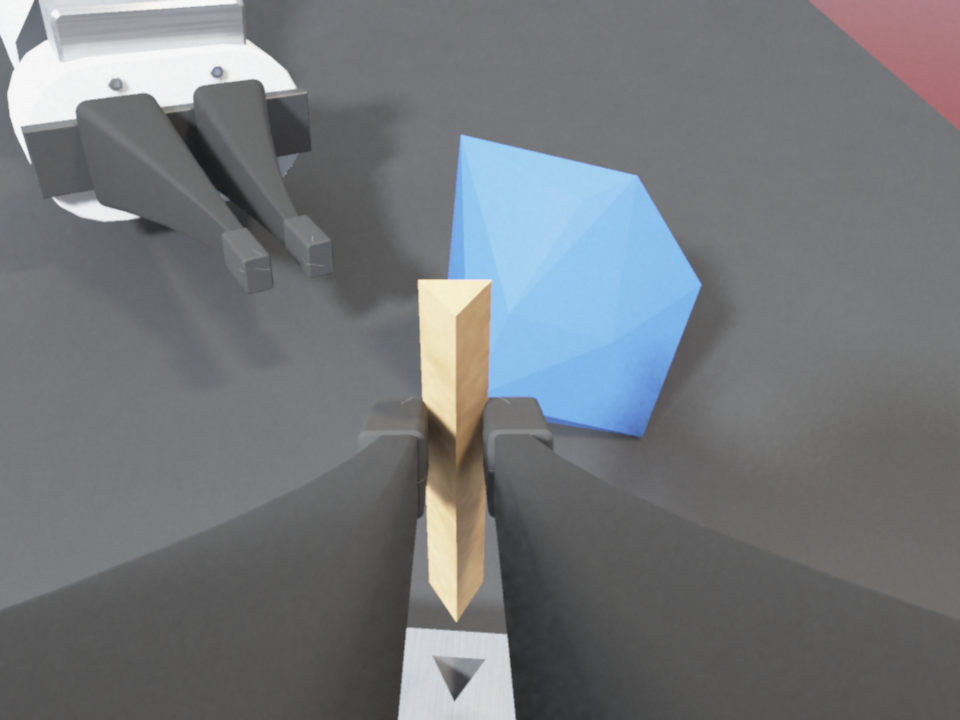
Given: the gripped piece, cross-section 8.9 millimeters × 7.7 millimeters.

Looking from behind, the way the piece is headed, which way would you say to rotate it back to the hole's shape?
Clockwise.
